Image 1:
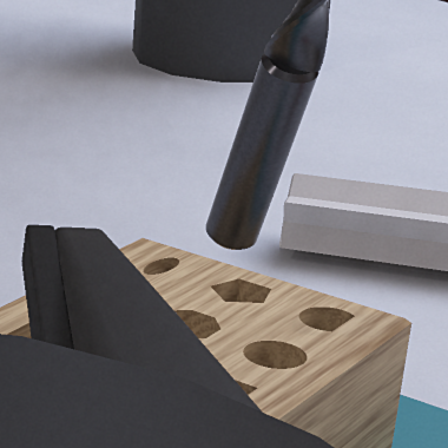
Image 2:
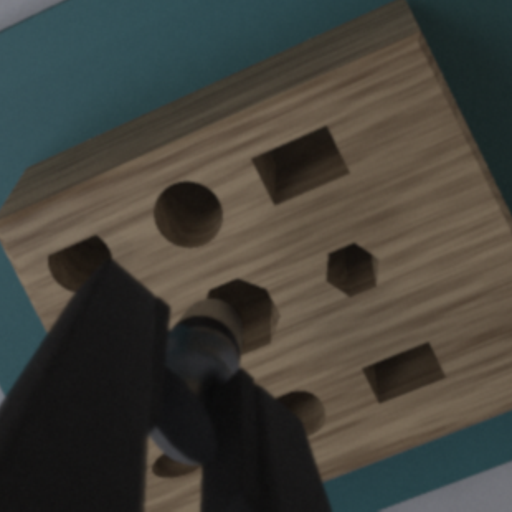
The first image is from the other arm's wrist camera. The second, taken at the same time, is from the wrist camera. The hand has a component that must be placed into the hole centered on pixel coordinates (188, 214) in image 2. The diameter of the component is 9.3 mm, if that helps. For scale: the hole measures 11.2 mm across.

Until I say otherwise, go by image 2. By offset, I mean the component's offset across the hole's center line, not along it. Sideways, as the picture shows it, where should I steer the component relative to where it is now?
Further left
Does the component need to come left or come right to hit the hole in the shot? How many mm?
Left, 6.6 mm
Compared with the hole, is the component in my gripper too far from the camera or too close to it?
It's too far from the camera.
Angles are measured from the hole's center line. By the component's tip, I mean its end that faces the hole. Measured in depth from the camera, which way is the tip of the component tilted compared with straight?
Away from the camera
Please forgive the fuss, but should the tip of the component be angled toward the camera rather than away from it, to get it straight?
Yes
